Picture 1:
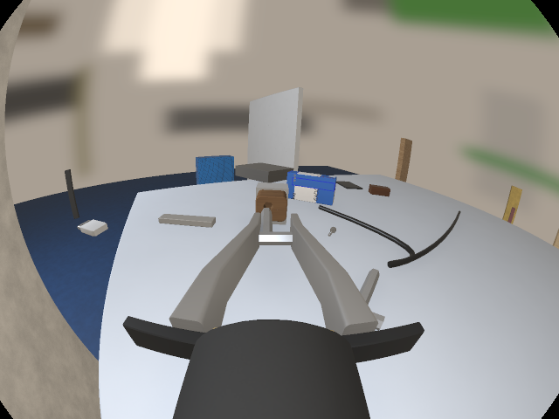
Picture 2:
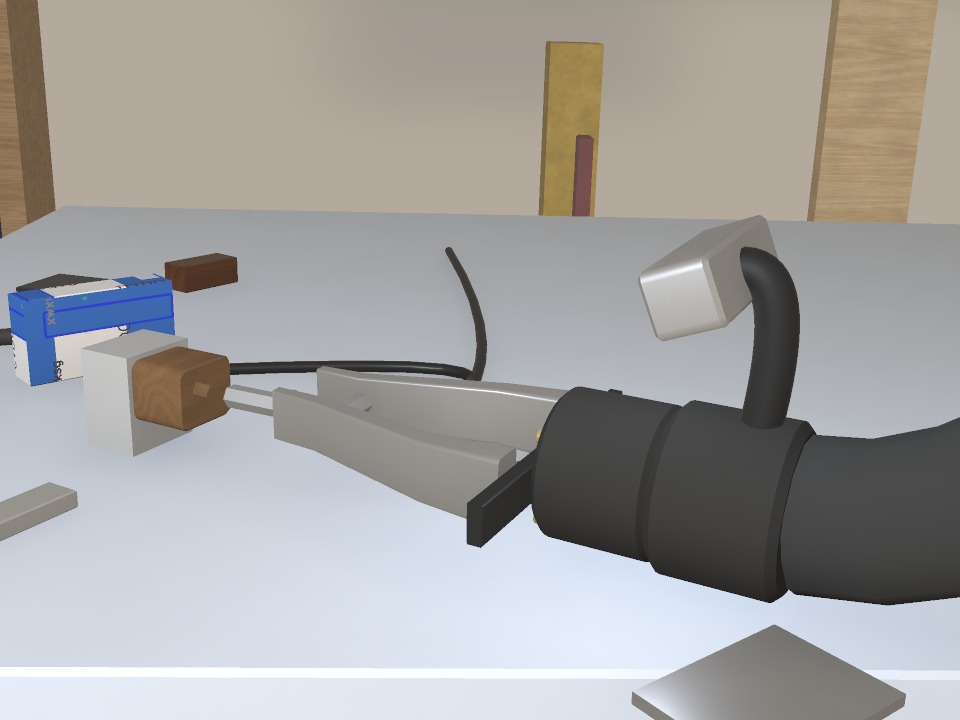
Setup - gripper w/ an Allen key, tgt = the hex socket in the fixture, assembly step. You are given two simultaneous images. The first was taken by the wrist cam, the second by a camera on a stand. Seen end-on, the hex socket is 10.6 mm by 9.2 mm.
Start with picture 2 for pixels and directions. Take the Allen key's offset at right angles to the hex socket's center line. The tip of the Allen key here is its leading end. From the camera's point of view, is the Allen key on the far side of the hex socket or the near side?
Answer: The near side
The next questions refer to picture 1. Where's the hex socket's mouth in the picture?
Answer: [268, 206]
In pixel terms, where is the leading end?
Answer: [266, 211]
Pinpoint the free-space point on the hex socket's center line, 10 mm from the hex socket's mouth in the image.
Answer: [267, 209]
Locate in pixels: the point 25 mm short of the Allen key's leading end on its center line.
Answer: [266, 222]
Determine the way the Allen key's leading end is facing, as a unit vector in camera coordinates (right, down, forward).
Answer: [-0.04, -0.38, 0.93]
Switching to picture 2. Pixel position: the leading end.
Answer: [229, 395]
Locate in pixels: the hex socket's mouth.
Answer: [201, 388]
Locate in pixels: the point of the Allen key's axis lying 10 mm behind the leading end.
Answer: [249, 399]
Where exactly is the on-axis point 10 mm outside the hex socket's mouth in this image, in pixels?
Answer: [219, 392]
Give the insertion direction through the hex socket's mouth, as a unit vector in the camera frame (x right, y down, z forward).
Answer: [-0.88, -0.16, 0.45]
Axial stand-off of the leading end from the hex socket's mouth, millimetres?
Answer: 16.2 mm
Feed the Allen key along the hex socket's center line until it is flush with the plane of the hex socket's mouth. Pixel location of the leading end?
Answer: [199, 388]
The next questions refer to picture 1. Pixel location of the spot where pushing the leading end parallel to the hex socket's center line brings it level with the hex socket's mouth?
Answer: [267, 206]
